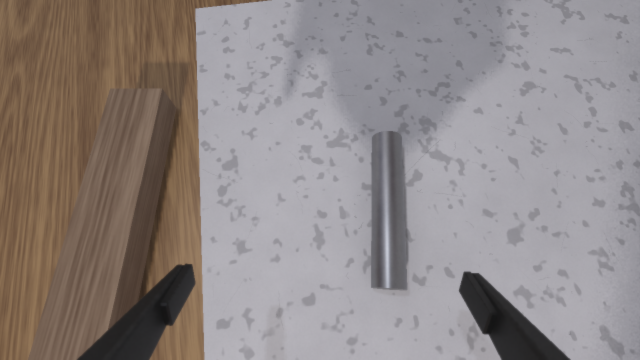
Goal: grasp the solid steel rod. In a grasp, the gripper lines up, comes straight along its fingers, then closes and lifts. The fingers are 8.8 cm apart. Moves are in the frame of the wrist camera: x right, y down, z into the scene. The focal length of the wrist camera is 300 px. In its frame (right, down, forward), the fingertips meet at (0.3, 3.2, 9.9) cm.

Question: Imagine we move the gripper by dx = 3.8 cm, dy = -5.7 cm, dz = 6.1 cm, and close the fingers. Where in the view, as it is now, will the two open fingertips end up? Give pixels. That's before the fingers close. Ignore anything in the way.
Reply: (312, 130) and (477, 135)

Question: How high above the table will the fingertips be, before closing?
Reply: 3.5 cm

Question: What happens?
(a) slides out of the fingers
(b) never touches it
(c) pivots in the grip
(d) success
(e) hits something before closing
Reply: b

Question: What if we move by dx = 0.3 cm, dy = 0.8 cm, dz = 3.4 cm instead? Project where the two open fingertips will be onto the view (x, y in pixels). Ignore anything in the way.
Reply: (232, 267) and (430, 272)

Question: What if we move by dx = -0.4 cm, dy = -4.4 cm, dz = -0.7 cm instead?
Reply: (172, 135) and (458, 143)

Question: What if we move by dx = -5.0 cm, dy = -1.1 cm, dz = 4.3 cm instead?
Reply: (127, 221) and (312, 226)

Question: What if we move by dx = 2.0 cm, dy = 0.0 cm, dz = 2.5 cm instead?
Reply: (267, 254) and (479, 260)
